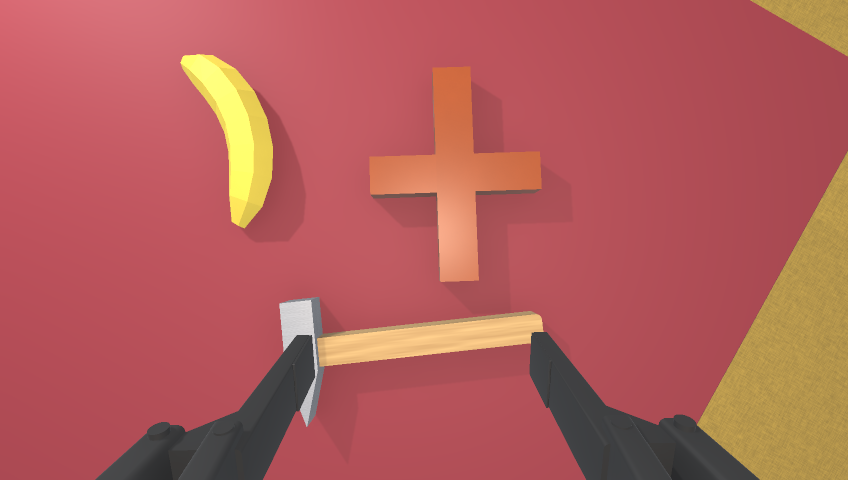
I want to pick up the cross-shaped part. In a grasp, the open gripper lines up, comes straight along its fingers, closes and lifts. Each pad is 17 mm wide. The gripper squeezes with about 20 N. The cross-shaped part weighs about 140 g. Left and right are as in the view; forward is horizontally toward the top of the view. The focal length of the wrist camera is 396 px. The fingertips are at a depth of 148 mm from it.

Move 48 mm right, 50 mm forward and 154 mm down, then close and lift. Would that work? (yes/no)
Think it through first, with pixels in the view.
Open fingertips: (431, 240) and (536, 239)
Their height above the table: 12 mm
Way in: clear.
The fingers overlap it by 11 mm from their tips.
Width at the pads: 32 mm
Once gripped, the pads press on it about 5° from head-on.
Weight: about 140 g
Center of mass: (454, 175)
The pads can hold that.
Answer: yes

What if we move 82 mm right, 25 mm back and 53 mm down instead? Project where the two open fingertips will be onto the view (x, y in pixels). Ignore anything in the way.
(503, 379) and (663, 377)

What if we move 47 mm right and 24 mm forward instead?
(440, 292) and (654, 289)
